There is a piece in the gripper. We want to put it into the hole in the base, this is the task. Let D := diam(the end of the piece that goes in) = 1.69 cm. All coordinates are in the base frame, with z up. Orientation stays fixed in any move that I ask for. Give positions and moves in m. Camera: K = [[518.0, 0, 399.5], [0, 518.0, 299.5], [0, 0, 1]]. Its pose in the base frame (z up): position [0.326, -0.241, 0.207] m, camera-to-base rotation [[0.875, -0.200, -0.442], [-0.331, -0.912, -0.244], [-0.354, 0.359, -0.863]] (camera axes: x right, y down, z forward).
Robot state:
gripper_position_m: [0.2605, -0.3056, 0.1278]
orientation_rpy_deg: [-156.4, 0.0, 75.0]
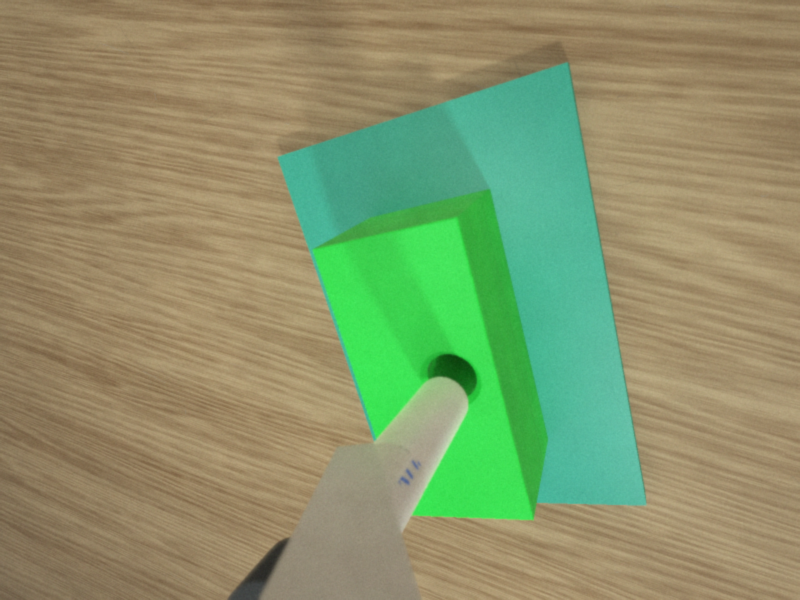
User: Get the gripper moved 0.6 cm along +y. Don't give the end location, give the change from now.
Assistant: [0.0000, 0.0060, 0.0000]
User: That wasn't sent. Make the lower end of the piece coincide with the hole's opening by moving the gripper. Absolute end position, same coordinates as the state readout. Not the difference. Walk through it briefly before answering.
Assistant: Now at [0.2605, -0.3056, 0.1278]
Move by [0.0009, 0.0030, -0.0083]
x: 0.2605 + 0.0009 = 0.2614
y: -0.3056 + 0.0030 = -0.3026
z: 0.1278 - 0.0083 = 0.1195
Answer: [0.2614, -0.3026, 0.1195]
